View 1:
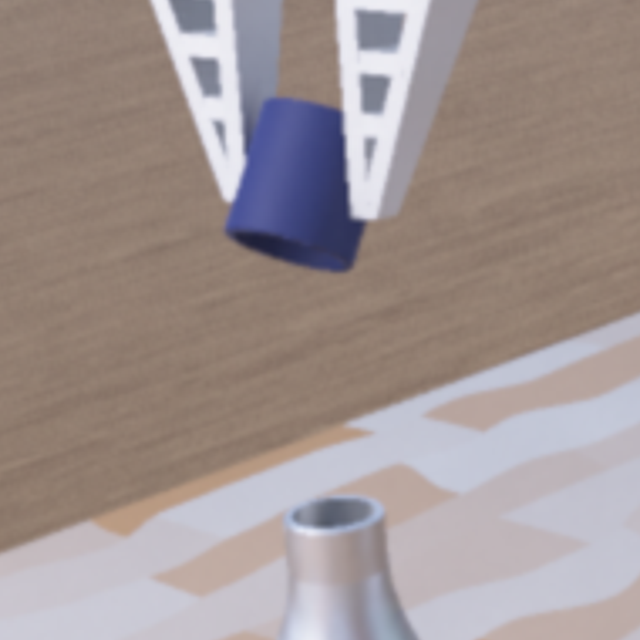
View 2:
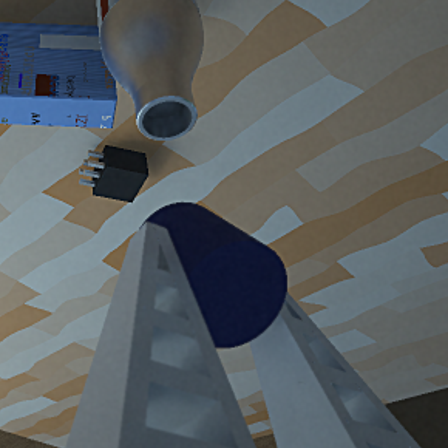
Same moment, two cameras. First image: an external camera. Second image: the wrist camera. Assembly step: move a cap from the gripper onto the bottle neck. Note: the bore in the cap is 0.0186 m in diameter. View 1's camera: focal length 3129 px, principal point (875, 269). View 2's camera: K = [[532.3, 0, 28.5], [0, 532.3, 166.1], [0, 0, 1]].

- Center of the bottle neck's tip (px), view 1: (333, 513)
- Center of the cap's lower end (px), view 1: (288, 251)
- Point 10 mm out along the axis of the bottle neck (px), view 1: (328, 457)
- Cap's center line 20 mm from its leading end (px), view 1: (322, 137)
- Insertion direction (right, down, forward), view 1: [0.03, 0.95, 0.30]
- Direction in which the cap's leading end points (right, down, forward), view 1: [-0.24, 0.94, -0.23]
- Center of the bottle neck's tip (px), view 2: (167, 120)
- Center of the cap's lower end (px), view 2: (176, 247)
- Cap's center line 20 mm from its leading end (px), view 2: (226, 289)
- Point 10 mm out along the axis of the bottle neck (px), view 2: (171, 144)
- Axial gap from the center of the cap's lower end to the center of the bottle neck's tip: 46 mm
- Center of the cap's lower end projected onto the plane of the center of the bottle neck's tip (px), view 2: (153, 115)
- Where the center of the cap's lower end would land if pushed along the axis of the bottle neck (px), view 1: (311, 509)
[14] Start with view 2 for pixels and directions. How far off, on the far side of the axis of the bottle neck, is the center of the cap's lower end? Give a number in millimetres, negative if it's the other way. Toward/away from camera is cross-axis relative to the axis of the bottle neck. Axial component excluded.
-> -3
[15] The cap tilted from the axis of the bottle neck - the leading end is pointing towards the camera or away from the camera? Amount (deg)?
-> Away, 26 degrees
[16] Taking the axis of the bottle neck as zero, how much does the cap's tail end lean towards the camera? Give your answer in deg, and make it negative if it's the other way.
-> 26
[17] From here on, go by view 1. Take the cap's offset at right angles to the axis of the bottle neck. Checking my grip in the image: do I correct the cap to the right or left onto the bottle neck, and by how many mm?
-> Right, 4 mm
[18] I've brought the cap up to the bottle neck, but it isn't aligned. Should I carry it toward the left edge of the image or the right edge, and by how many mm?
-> The right edge, 4 mm
